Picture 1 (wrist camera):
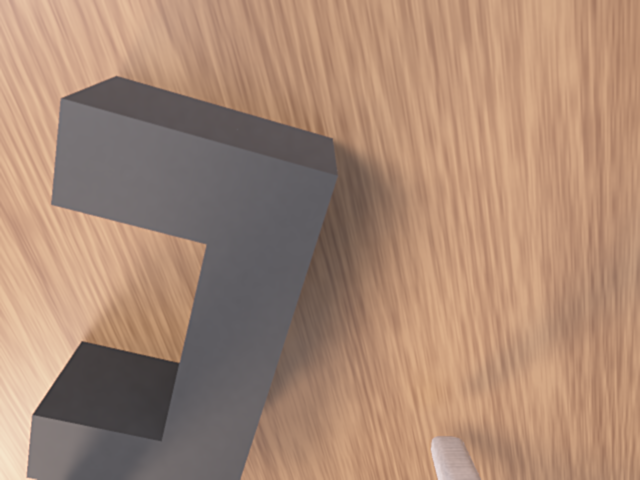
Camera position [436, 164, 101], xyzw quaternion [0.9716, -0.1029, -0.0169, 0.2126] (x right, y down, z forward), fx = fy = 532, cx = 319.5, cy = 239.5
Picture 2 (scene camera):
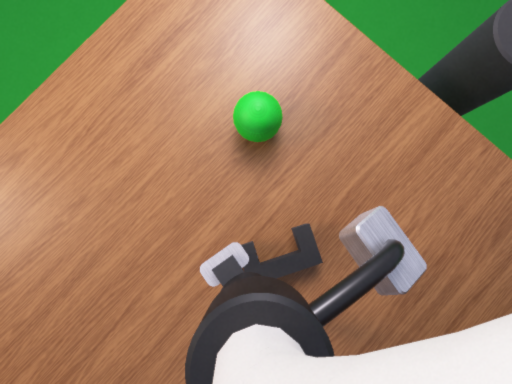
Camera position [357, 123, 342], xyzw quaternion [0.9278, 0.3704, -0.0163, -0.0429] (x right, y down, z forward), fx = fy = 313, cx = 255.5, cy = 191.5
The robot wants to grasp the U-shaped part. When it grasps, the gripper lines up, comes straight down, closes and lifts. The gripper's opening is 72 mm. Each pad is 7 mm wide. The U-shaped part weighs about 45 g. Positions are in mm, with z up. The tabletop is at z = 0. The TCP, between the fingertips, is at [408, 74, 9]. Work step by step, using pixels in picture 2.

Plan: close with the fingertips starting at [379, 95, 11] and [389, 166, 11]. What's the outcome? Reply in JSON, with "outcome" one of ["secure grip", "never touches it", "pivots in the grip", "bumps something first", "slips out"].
Open fingertips: [251, 255] and [305, 212]
Their height above the table: 11 mm
Way in: a finger hits the U-shaped part at [248, 261].
Answer: {"outcome": "bumps something first"}
